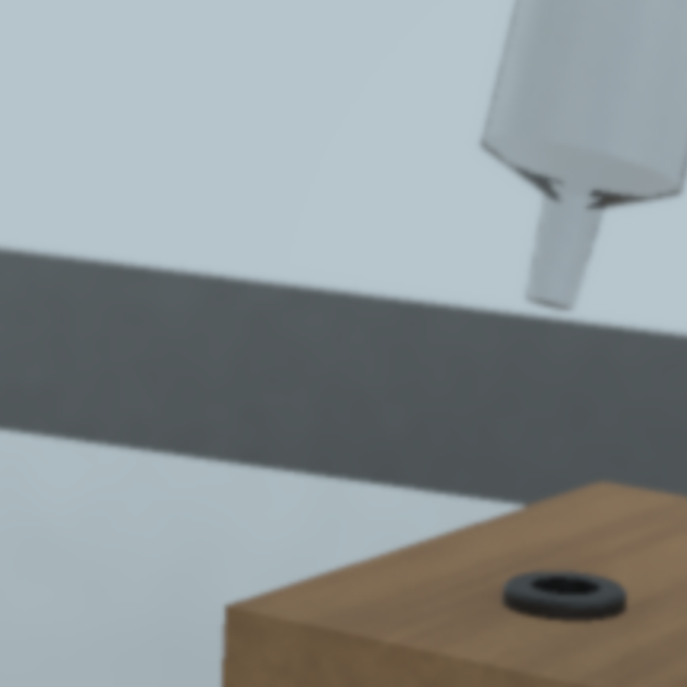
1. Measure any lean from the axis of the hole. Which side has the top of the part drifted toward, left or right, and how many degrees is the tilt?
Right, 9°

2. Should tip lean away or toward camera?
away

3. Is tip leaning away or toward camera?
toward

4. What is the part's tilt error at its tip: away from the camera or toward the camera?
The tip is off by 15° toward the camera.

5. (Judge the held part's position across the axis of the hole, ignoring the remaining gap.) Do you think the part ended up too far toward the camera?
Yes

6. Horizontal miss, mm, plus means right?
-3 mm
